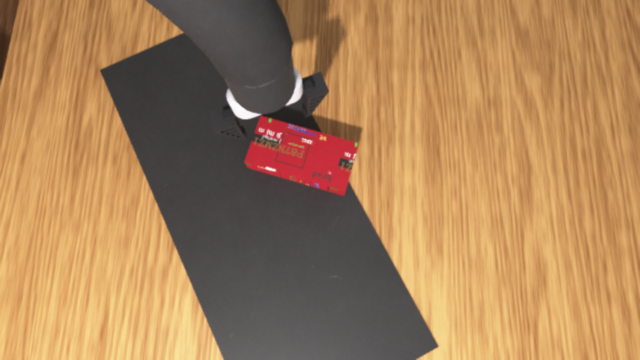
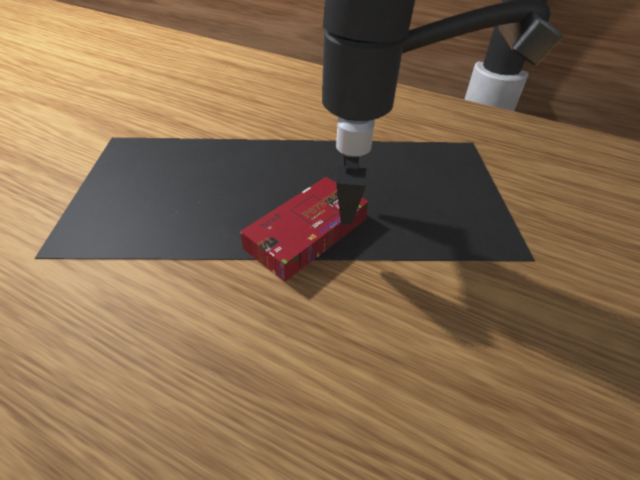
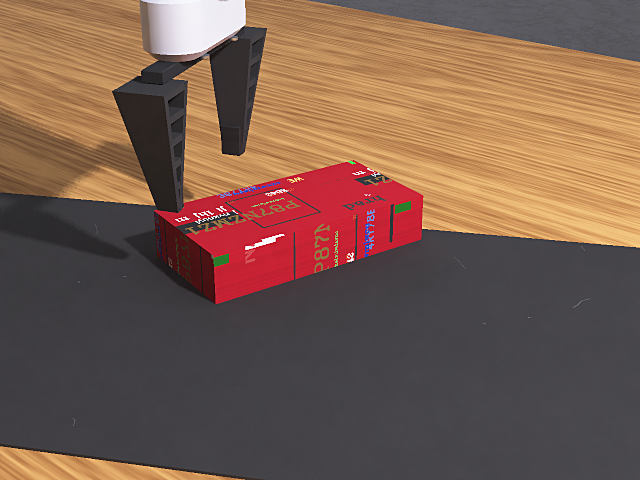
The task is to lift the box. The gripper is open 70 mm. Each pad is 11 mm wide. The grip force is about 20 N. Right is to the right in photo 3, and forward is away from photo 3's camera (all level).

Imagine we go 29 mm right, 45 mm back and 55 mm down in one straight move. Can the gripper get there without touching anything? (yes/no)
no
